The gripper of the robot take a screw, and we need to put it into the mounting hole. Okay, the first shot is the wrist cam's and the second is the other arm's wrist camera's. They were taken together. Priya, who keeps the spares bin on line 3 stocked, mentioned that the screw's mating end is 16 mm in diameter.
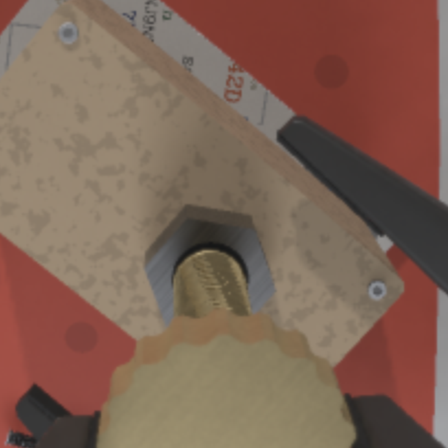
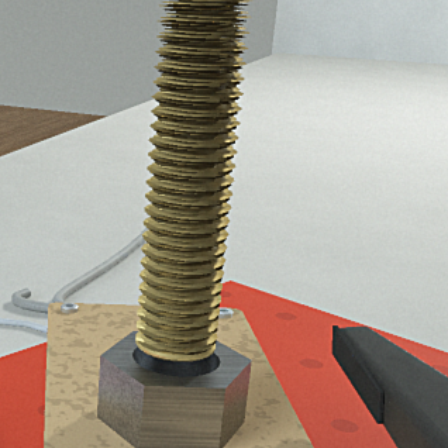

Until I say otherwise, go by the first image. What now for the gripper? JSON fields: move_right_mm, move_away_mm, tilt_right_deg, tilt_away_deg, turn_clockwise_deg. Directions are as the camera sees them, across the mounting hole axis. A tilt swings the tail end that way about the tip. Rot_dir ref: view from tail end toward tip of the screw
{"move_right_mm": 0.3, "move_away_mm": -0.3, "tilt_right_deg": 0, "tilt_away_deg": 0, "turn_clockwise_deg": 0}
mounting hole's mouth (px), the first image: [210, 279]
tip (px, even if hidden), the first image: [209, 284]
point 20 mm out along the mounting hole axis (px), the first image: [213, 307]
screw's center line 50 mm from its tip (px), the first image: [217, 364]
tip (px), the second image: [175, 345]
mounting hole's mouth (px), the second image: [176, 357]
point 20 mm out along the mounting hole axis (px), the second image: [184, 260]
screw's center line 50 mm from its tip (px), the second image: [198, 83]
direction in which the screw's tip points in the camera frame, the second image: [-0.03, 0.94, 0.35]
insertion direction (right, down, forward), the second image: [-0.03, 0.94, 0.35]
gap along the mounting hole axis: 2.5 mm
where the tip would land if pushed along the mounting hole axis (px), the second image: [174, 357]
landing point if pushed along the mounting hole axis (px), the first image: [209, 280]
